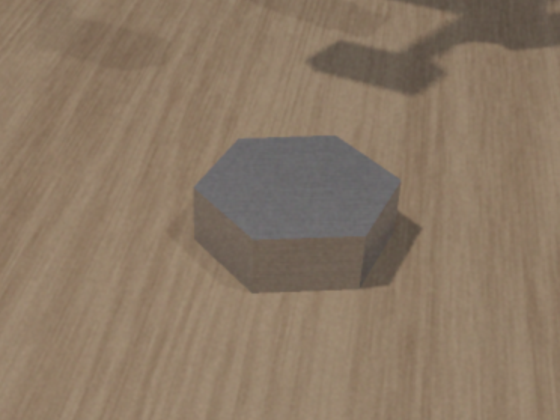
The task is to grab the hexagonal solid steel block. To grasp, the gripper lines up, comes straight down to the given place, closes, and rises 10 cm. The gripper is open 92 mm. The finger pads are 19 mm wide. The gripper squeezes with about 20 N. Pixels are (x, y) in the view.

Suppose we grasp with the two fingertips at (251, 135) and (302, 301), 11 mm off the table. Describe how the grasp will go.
It's held firmly, and lifts cleanly.
